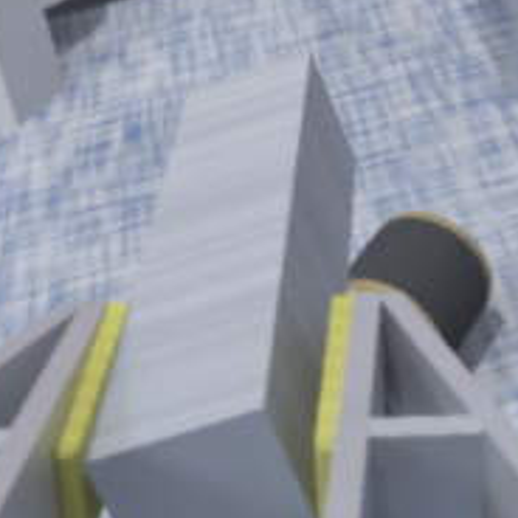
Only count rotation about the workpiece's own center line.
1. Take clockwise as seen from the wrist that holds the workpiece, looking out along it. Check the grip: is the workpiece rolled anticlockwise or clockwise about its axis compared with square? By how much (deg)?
18 degrees anticlockwise
